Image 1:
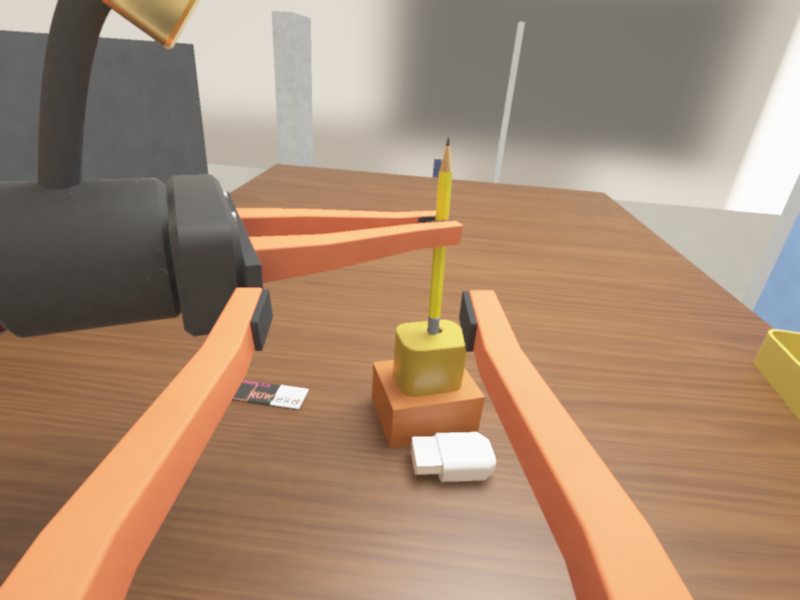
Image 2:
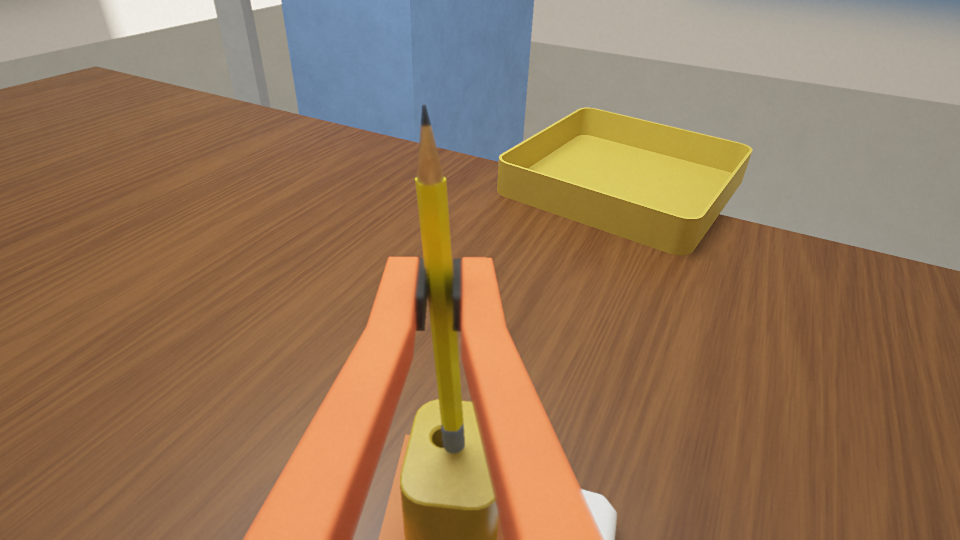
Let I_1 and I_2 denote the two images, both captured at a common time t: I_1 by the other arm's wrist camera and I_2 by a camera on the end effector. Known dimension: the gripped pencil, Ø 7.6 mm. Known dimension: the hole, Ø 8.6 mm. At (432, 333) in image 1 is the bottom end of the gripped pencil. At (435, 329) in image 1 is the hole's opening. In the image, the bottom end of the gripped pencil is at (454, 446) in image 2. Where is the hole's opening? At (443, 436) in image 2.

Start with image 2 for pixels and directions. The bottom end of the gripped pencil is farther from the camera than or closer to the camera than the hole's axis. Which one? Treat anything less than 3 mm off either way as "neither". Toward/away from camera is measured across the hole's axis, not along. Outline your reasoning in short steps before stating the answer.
Image 2: lower end at (454, 446), hole at (443, 436)
Image 1: lower end at (432, 333), hole at (435, 329)
Let g be the gap along the axis, d the offset away from image 2's camera, and s the offset to the right in image 2
s ≈ 3.7 mm
In image 2 it looks -3.3 mm out along the axis: 0.62 g + 0.79 d - 0.01 s = -3.3
In image 1 it looks -1.7 mm across the axis (right is positive): 0.84 d + 0.54 s = -1.7
Solving: g = 0.3 mm, d = -4.4 mm
Answer: Closer
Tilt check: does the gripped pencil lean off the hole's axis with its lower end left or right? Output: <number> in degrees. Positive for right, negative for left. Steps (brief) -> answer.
Lower end at (454, 446)
50 mm back along its center line: (444, 338)
If it were straight, that would be at (455, 337)
The difference has a component of 10.5 px left
At about 3.41 px/mm, that's 10.5 / 3.41 = 3.1 mm
Its rear end leans asin(3.1 / 50) = 4° that way, so its lower end points right
Answer: 4
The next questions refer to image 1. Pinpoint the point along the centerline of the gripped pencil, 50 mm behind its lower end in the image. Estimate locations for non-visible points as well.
(438, 259)
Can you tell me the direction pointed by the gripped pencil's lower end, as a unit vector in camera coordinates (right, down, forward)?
[-0.04, 0.91, 0.41]
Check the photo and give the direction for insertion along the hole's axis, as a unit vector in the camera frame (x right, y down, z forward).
[-0.07, 0.89, 0.46]
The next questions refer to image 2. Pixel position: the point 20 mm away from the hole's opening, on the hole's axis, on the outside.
(443, 397)
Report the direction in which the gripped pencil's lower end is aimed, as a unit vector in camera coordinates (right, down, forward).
[0.03, 0.82, 0.58]
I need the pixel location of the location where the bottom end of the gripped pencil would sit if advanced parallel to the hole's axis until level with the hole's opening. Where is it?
(454, 446)
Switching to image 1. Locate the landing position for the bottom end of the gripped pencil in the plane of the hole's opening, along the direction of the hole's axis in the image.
(432, 333)
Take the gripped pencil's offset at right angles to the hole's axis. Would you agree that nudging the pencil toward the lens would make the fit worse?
Yes
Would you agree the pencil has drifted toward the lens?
Yes
